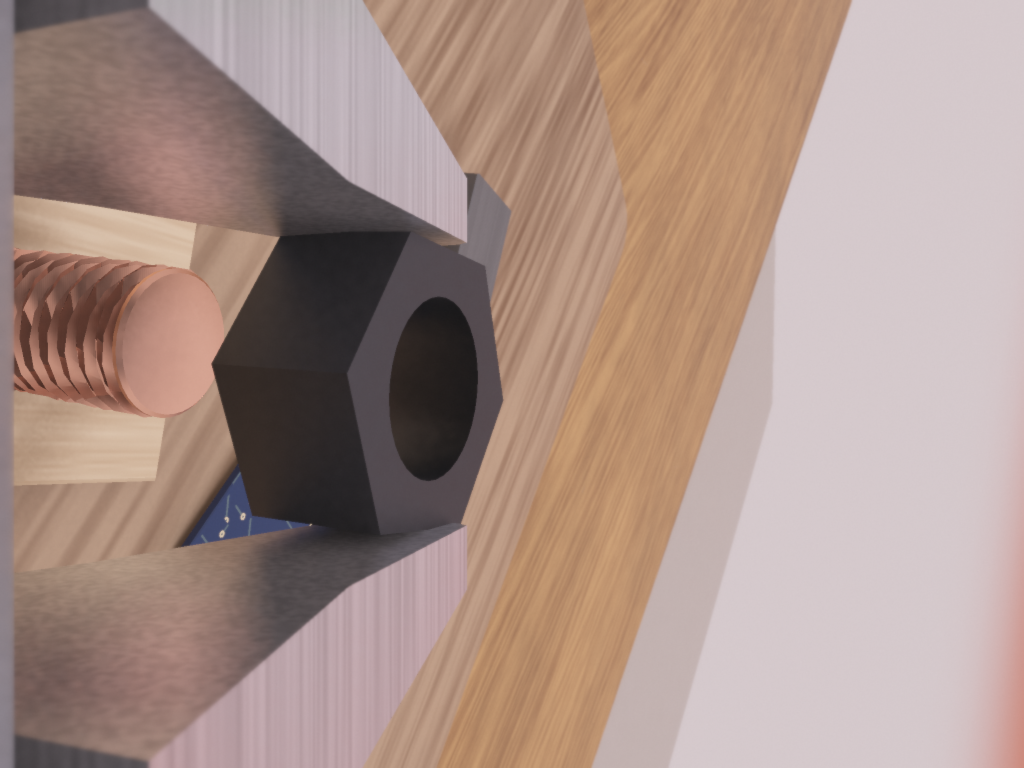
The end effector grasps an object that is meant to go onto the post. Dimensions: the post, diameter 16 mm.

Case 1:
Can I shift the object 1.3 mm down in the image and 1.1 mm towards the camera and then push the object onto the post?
No. That move goes the wrong way. Swing the object's tail end 4° down in the image, pivoting on its leading end. Move the object 1.3 mm up in the image and 1.1 mm towards the camera. Then slide it straight on.
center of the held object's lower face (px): [313, 379]
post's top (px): [176, 344]
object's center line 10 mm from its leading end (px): [402, 386]
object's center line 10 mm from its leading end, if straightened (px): [403, 394]
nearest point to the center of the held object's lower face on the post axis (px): [309, 365]
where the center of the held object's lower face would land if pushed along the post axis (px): [181, 358]
